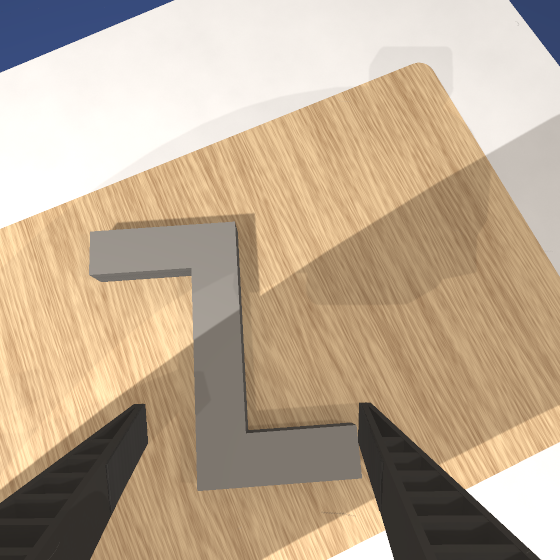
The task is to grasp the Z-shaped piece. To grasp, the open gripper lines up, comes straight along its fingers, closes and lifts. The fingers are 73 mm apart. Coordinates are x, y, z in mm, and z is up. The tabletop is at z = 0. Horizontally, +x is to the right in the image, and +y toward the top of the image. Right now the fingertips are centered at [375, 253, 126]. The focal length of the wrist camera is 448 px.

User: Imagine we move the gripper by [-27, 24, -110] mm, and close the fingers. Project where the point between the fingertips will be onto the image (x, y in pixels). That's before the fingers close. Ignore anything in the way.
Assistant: [219, 366]

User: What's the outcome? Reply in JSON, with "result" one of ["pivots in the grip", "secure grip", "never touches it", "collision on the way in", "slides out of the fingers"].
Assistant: {"result": "secure grip"}
